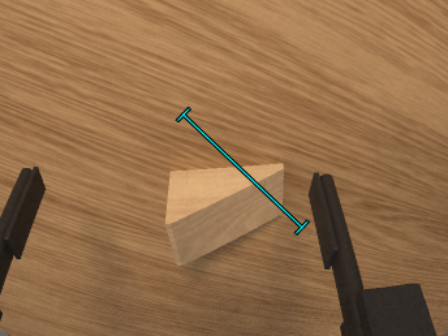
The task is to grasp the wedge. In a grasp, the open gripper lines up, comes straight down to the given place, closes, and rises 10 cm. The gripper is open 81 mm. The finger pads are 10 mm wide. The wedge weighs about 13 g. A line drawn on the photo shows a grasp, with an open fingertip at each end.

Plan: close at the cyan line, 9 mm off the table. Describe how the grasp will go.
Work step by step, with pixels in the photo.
Open fingertips: (183, 114) and (301, 227)
Way in: clear.
The fingers overlap it by 5 mm from their tips.
They meet a corner or a slope.
That's too steep for friction to hold.
Answer: It slips out of the fingers as they lift.
